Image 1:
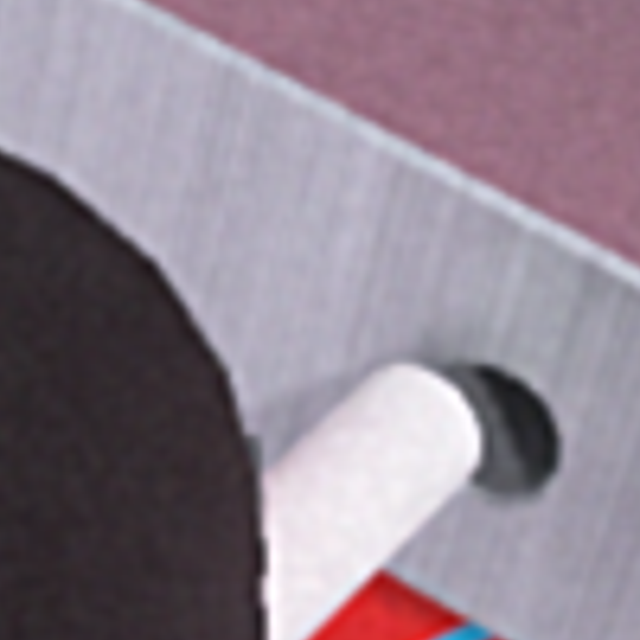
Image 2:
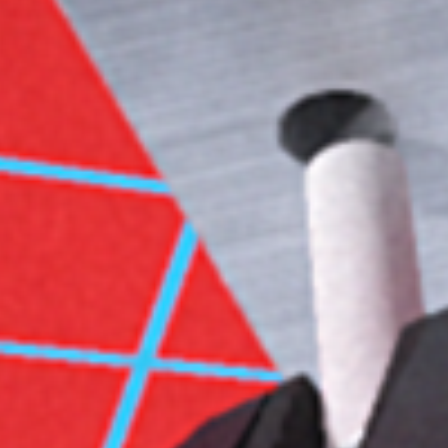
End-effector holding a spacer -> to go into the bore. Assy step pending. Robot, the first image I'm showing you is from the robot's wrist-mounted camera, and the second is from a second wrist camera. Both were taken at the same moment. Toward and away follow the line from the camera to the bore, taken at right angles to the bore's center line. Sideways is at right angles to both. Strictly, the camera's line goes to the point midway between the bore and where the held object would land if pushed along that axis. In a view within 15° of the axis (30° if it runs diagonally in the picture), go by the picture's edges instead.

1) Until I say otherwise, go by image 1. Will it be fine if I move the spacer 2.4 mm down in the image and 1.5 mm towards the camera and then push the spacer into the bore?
No. Swing the spacer's back end 2.5° up in the image and 2.4° towards the camera, pivoting on its tip. Then make that move, and push it straight in.
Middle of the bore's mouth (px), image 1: (491, 435)
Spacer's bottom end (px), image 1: (419, 426)
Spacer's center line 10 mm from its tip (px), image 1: (295, 545)
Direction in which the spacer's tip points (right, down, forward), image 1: [0.41, -0.42, 0.81]
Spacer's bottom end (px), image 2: (357, 176)
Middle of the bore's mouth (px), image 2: (337, 130)
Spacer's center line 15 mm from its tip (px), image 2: (376, 363)
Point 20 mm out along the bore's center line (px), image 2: (344, 394)
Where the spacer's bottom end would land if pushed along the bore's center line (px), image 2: (356, 158)
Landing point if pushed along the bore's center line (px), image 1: (437, 411)

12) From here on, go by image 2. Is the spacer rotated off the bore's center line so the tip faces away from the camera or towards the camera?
Away

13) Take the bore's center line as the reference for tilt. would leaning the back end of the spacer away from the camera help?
yes
